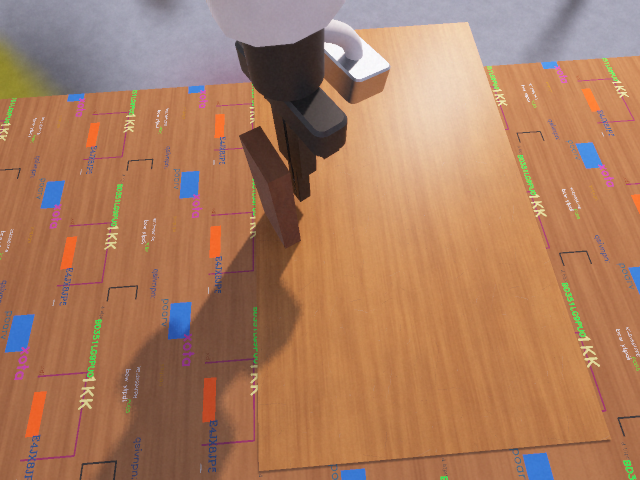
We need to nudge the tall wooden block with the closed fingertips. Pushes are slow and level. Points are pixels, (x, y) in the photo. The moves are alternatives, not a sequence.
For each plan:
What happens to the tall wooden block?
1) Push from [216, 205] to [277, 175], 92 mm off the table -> It starts to tip over.
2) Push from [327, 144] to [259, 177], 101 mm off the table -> It starts to tip over.
